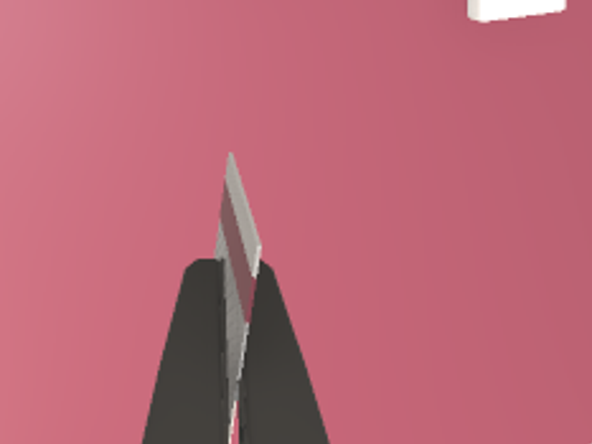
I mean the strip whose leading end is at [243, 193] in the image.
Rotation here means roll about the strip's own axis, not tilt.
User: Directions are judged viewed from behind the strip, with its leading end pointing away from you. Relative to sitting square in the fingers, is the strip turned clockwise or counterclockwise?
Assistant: Clockwise
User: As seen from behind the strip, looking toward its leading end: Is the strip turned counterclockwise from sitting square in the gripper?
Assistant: No
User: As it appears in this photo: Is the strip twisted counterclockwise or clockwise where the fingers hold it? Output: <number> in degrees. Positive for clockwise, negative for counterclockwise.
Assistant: -6
